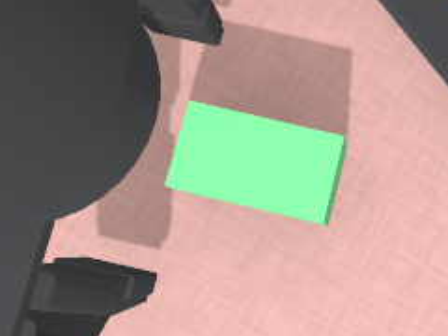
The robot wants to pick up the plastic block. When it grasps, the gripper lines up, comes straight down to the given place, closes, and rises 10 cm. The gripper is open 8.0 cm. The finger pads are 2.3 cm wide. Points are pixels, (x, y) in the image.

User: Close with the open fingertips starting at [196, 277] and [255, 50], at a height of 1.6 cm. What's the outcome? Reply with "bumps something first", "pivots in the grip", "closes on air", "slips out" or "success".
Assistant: success
